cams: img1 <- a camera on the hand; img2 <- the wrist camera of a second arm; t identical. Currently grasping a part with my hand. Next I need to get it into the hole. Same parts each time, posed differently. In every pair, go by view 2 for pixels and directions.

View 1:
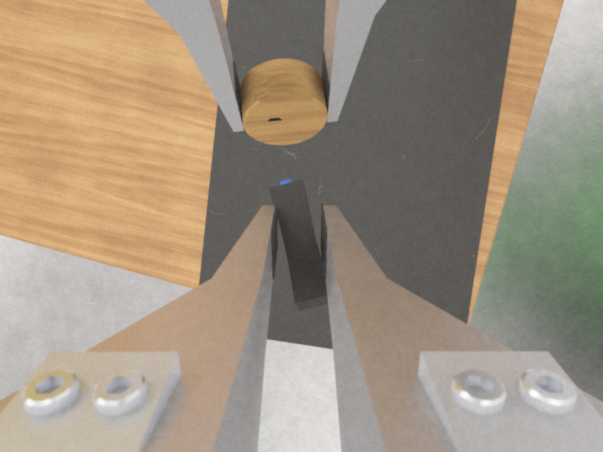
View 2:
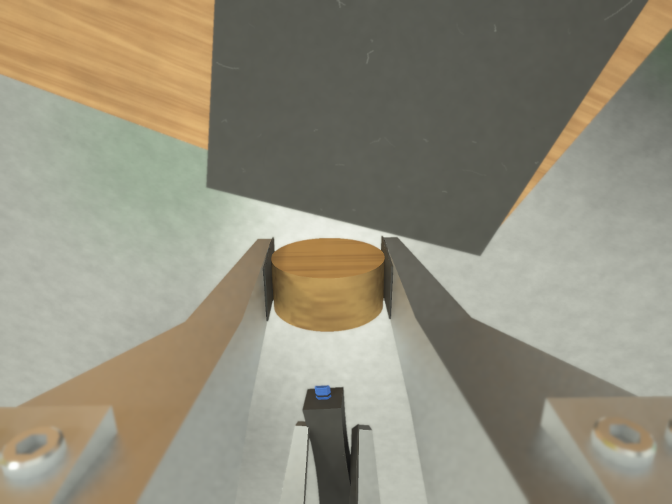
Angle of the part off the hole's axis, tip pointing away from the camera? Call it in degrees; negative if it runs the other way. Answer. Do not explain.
3

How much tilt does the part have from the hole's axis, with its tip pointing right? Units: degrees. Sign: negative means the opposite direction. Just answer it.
-7

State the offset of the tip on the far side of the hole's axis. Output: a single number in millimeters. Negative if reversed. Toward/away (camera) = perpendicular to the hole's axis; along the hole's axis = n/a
-0.4

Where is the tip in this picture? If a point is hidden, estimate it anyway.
(321, 386)

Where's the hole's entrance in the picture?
(315, 310)

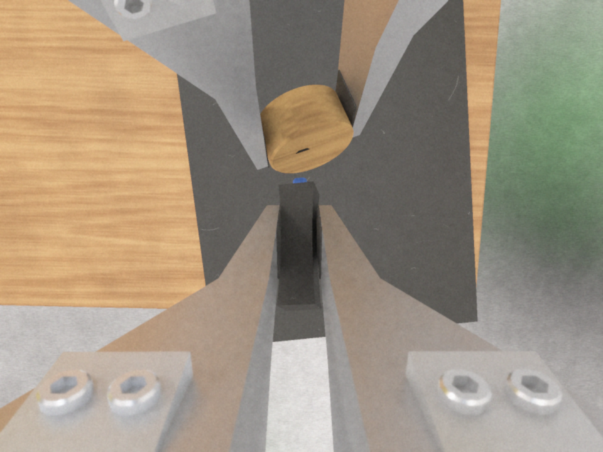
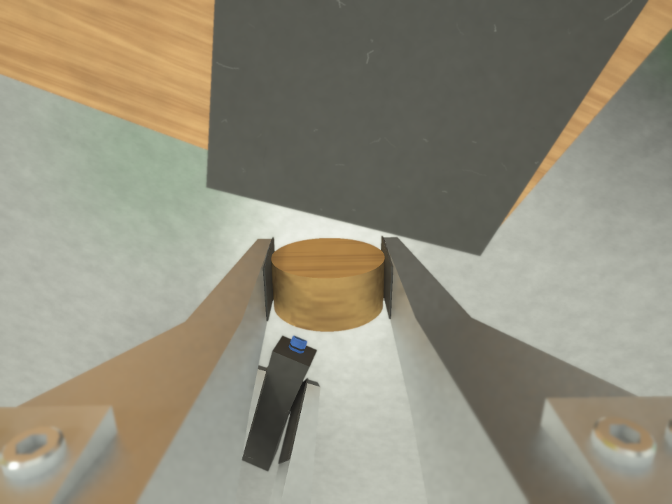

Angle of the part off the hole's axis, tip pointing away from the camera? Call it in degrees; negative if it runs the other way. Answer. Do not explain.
1

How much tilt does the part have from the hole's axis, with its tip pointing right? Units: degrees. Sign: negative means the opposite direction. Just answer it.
20

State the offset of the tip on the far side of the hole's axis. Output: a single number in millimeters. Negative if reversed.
0.6

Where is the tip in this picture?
(300, 338)

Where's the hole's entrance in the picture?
(315, 310)
